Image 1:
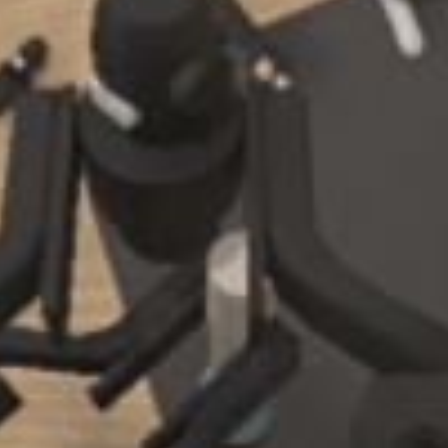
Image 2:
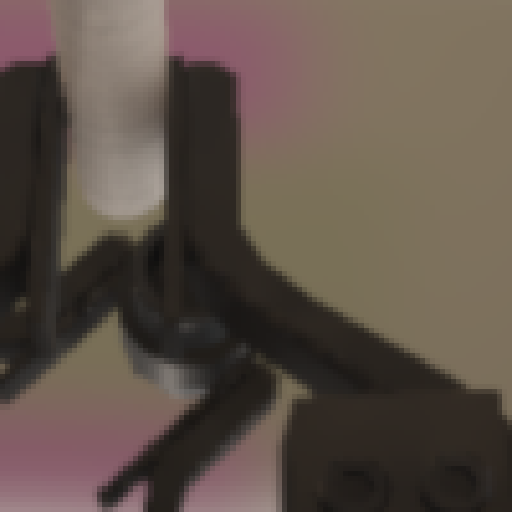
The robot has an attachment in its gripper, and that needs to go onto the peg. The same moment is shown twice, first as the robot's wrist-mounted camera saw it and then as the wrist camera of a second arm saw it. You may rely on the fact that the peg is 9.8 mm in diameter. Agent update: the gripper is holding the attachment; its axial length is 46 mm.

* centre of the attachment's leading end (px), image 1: x=169, y=217
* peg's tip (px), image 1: x=243, y=262
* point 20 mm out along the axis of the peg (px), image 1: x=246, y=193
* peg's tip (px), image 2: x=123, y=177
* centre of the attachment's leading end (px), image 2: x=190, y=266
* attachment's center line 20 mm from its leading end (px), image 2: x=188, y=316
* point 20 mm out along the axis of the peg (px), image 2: x=129, y=240
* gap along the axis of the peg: 12.0 mm
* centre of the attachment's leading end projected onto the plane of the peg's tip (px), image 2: x=191, y=230
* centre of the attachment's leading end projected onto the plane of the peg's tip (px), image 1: x=173, y=257

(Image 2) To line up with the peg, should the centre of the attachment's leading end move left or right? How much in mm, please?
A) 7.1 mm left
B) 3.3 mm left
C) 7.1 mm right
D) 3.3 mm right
A

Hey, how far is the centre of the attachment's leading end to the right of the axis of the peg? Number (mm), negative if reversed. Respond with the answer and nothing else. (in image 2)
+7.1

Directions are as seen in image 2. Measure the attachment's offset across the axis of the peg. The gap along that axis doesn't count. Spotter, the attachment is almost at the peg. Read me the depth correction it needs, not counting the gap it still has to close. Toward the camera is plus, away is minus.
-6.6 mm

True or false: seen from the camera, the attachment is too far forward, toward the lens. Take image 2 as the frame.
True
